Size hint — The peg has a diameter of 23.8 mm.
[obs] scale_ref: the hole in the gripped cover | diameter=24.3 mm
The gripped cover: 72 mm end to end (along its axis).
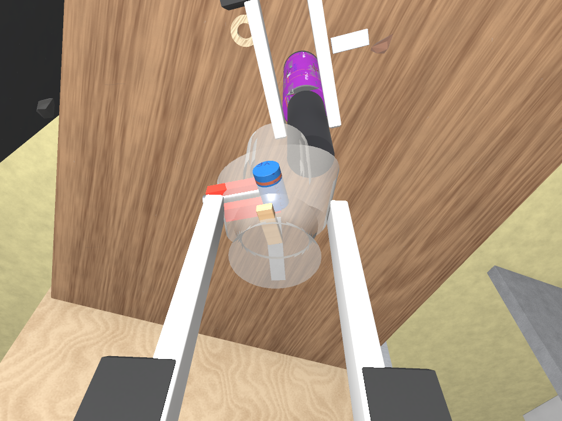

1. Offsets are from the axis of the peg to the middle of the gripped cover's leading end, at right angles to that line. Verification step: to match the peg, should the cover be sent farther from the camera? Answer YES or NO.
YES
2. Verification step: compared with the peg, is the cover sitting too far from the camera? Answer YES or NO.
NO
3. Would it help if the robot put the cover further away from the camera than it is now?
Yes
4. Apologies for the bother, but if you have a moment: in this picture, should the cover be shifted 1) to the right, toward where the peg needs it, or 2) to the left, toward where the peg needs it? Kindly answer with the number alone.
1
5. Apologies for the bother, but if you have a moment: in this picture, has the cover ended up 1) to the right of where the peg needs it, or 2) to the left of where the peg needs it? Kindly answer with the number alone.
2
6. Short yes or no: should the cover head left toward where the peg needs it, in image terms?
No
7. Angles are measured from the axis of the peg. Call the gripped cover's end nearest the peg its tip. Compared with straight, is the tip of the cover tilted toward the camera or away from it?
The tip is tilted 3° toward the camera.
